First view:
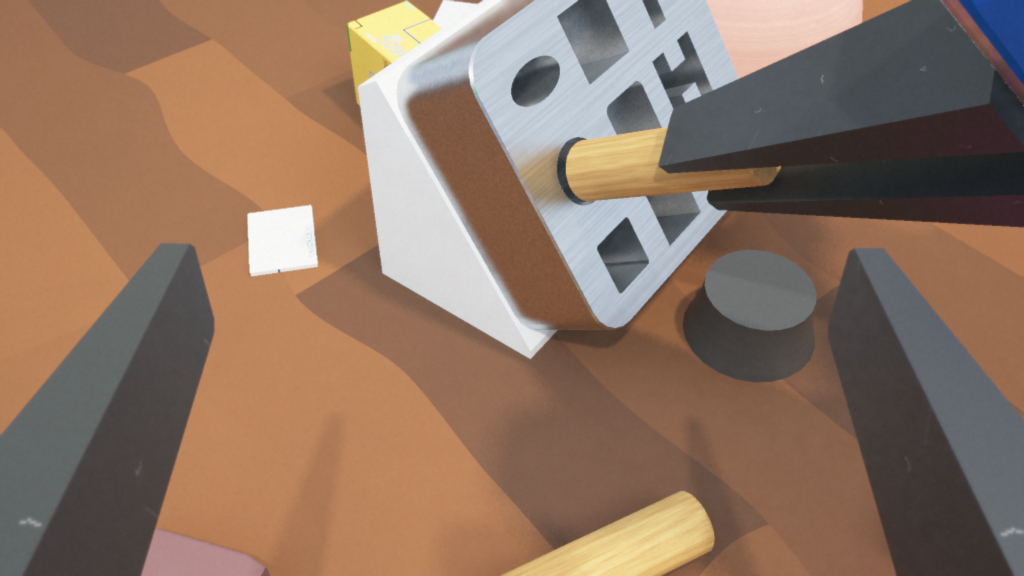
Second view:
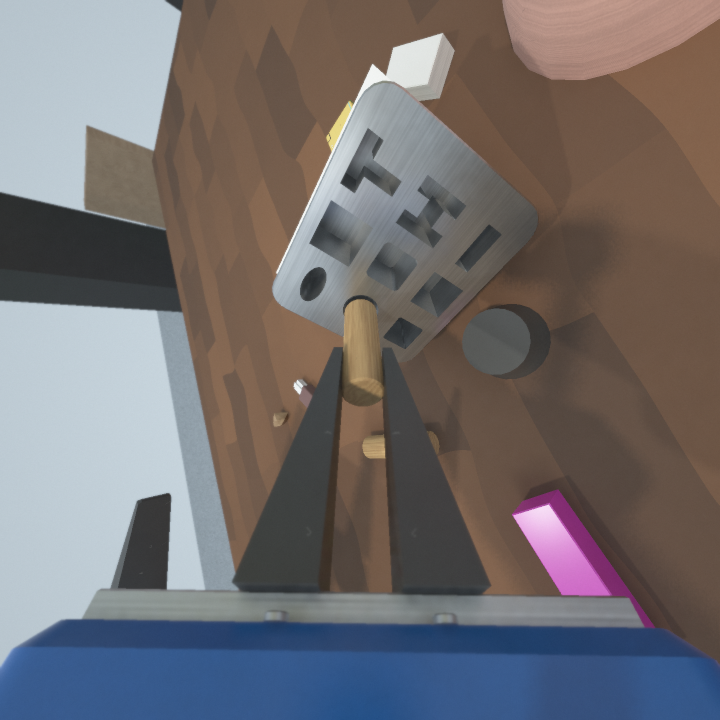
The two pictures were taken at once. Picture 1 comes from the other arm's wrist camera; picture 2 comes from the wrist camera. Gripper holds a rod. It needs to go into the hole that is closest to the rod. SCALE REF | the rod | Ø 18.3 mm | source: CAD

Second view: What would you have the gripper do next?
It's lined up and straight, so guide it straight in.
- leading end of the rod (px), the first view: (585, 171)
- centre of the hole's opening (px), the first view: (581, 171)
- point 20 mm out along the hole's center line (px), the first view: (631, 162)
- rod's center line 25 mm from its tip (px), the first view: (650, 163)
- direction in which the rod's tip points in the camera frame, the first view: [-0.67, 0.00, 0.74]
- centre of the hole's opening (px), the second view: (360, 310)
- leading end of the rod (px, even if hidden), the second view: (360, 312)
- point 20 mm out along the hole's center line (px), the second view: (360, 330)
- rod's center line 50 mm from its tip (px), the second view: (362, 373)
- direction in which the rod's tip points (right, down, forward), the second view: [-0.02, -0.67, 0.74]
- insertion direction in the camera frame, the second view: [0.01, -0.65, 0.76]
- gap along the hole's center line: 1.5 mm
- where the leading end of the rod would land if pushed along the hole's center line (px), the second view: (360, 310)
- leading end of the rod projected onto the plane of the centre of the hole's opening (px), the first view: (581, 171)
